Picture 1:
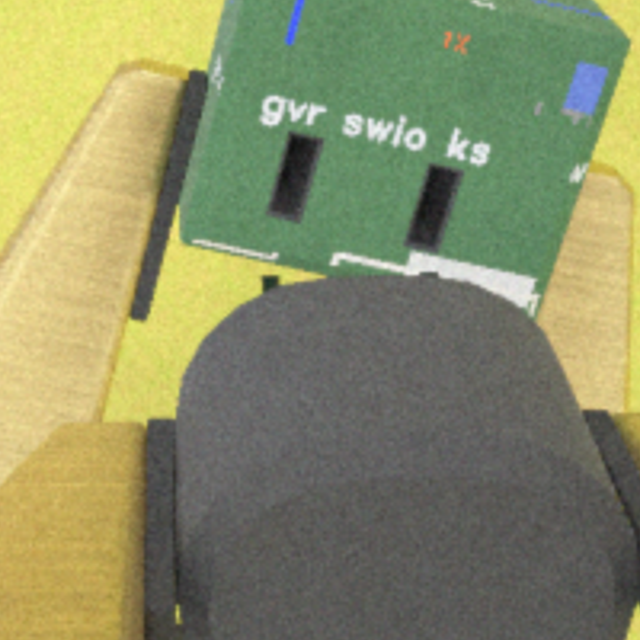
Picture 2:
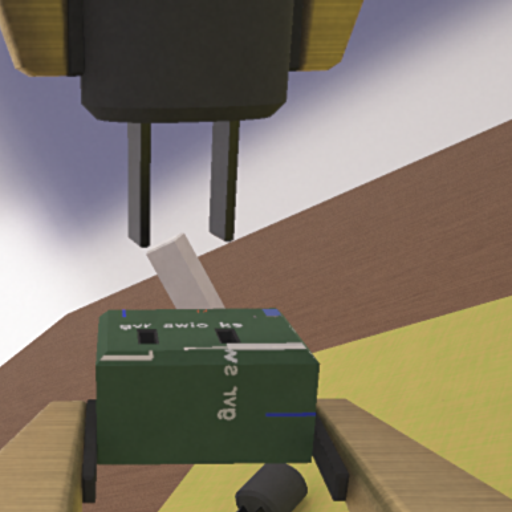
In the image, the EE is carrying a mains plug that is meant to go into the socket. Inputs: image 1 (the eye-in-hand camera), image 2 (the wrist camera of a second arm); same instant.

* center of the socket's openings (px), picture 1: [364, 193]
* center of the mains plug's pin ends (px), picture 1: [347, 306]
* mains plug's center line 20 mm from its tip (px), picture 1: [372, 424]
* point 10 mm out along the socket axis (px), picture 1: [377, 232]
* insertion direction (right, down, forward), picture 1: [0.01, -0.40, 0.92]
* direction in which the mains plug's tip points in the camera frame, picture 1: [0.02, -0.44, 0.90]
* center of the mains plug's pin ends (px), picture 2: [180, 240]
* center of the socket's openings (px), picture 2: [187, 336]
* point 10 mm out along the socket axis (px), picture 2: [188, 274]
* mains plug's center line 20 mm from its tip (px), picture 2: [183, 95]
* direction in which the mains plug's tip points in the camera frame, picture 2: [0.01, 0.92, 0.39]
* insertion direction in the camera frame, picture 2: [0.01, 0.94, 0.35]
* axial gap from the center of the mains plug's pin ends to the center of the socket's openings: 16.1 mm
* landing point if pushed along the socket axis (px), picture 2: [178, 345]
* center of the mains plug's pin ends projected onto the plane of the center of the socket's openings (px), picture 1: [330, 238]
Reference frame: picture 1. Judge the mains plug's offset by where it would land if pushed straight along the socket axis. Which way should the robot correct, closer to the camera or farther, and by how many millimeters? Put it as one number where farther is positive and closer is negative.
-3.2 mm
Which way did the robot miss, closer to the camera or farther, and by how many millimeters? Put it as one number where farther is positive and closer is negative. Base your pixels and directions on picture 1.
+3.2 mm
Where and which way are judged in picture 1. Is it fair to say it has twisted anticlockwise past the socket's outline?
Yes
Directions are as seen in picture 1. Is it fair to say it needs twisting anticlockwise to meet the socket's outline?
No
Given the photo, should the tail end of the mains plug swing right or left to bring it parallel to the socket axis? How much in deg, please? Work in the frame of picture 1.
1 degree right
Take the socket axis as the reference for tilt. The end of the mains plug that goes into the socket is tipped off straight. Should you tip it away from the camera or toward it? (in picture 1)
away
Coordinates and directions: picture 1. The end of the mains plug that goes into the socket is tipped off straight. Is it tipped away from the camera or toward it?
toward
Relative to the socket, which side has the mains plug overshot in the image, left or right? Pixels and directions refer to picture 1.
Left
